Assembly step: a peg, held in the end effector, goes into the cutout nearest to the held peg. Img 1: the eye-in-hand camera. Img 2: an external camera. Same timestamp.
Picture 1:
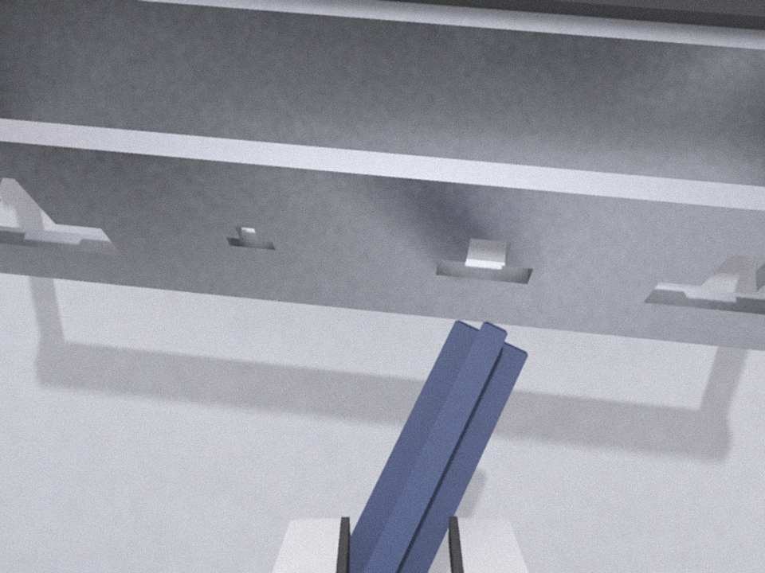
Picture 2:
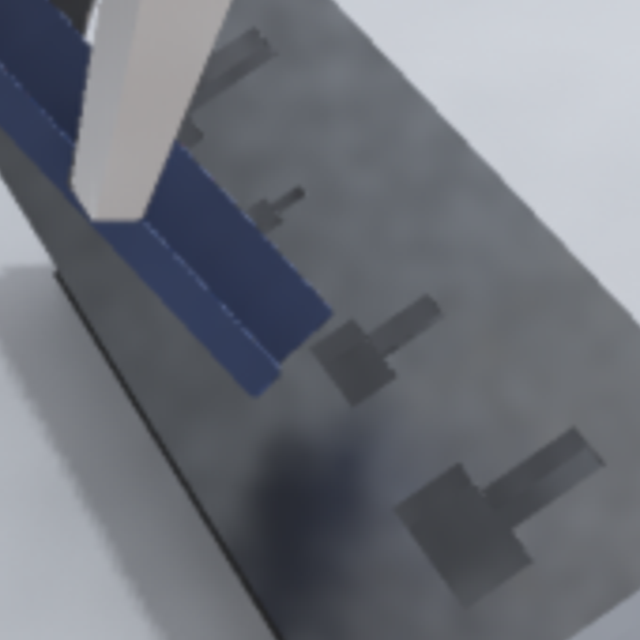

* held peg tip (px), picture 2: [290, 349]

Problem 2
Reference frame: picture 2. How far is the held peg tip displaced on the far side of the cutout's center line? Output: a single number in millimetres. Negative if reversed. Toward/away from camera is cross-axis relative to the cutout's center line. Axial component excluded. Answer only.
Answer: -2.5

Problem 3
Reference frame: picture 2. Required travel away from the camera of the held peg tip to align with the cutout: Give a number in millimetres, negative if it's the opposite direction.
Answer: 2.5
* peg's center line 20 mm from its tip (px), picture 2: [141, 188]
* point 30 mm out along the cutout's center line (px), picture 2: [229, 101]

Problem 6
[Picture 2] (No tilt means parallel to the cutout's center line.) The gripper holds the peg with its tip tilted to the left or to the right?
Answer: The tip is tilted to the right.

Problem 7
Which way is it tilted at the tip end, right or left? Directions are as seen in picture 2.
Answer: right
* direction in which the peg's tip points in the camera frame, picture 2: [0.66, 0.73, 0.17]

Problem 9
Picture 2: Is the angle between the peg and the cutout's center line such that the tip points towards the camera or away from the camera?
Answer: towards

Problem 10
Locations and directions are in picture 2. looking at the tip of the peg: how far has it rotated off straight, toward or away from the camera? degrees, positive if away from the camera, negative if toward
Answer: -20.1°
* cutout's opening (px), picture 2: [383, 341]
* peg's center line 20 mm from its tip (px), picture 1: [425, 477]
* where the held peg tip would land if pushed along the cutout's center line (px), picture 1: [496, 286]
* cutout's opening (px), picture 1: [486, 261]

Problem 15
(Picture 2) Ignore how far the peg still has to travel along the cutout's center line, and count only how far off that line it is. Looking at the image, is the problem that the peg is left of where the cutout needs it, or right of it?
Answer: It's left of it.

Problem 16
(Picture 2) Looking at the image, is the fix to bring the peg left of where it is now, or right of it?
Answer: The fix is to bring it right.
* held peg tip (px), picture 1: [493, 332]
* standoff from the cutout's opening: 6.5 mm
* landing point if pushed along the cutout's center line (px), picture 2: [323, 399]
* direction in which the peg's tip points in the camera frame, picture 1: [0.45, -0.88, 0.19]
